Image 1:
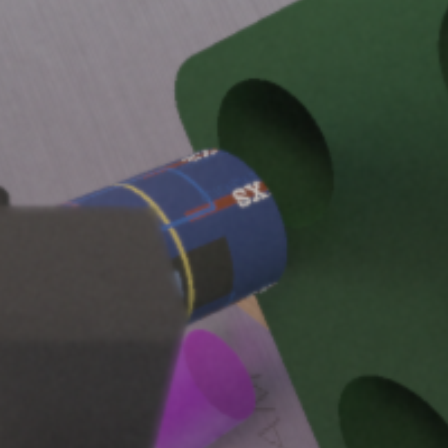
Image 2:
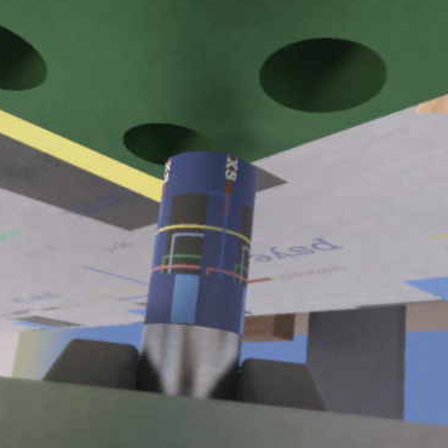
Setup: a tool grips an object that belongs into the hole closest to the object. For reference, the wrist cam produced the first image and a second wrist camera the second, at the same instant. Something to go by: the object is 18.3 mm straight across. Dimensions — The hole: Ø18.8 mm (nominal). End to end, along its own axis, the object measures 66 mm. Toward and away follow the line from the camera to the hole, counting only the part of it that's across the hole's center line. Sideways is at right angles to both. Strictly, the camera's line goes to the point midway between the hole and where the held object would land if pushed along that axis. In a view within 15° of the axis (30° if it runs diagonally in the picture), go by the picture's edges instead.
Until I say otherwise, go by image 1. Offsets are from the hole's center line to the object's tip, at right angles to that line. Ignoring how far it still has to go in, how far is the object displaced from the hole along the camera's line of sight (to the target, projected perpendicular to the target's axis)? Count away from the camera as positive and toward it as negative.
+7 mm
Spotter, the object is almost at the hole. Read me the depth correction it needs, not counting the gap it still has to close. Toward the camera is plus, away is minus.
+7 mm
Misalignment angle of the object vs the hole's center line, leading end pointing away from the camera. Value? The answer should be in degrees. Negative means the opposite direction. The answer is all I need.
0
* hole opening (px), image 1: (271, 152)
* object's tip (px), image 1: (233, 218)
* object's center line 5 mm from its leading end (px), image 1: (202, 231)
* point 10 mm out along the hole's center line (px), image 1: (208, 177)
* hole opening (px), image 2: (169, 147)
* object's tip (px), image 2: (211, 170)
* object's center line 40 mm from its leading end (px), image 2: (188, 375)
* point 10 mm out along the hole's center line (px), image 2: (163, 193)
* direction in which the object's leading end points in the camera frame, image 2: [0.11, -0.97, 0.24]
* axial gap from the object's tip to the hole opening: 0.4 cm
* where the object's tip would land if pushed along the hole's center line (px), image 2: (213, 151)
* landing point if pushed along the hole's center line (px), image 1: (258, 208)
